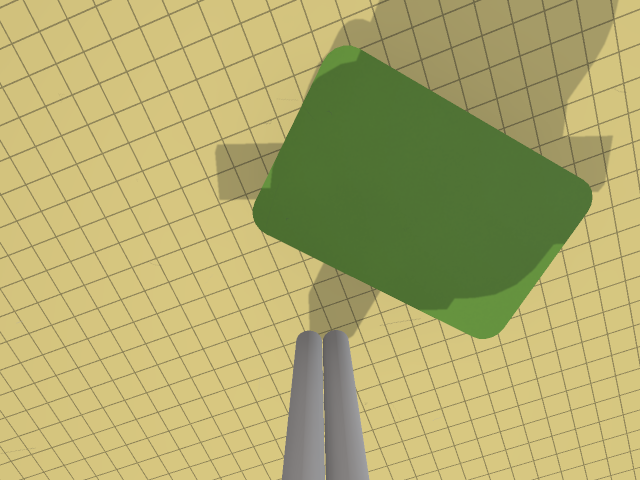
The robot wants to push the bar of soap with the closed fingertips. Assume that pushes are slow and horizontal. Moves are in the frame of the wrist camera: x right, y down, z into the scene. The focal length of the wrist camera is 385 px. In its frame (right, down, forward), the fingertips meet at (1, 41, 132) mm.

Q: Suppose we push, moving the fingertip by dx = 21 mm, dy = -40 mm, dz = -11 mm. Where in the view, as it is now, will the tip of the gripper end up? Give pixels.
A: (389, 241)

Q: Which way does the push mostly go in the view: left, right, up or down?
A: up

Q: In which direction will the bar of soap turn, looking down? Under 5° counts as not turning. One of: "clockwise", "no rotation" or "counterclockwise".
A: no rotation
